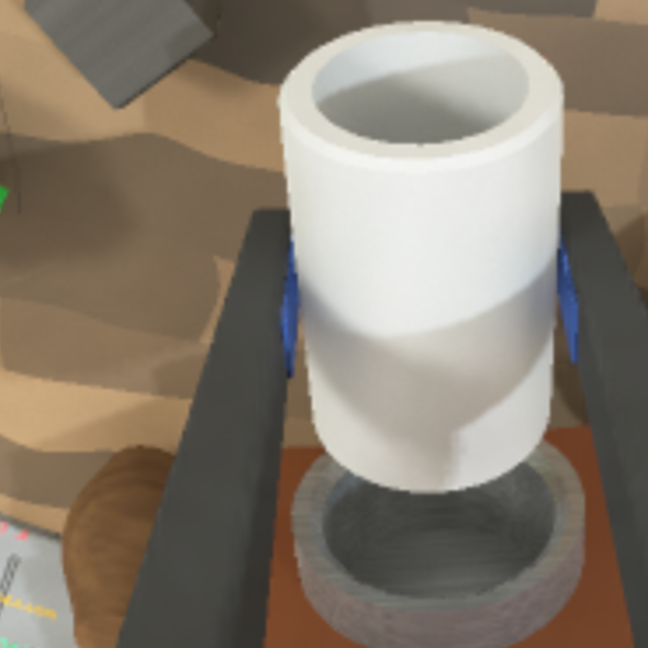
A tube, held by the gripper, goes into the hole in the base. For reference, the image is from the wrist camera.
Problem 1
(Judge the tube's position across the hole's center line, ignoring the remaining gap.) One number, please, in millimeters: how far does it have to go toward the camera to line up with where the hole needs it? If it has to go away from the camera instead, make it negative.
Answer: +5.7 mm
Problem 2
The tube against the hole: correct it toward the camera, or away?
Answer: toward the camera
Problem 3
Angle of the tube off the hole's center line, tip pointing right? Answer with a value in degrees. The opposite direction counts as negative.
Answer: -1
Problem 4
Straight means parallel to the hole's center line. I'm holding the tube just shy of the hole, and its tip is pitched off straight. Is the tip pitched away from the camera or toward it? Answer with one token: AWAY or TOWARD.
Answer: AWAY
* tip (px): (431, 403)
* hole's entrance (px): (437, 504)
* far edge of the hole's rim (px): (433, 430)
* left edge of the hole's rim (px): (320, 510)
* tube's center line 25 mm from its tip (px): (427, 280)
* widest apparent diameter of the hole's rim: 235 px
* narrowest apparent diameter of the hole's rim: 158 px
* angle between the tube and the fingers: 84°
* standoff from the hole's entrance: 16.4 mm
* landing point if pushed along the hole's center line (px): (435, 480)
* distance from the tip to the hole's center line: 5.7 mm
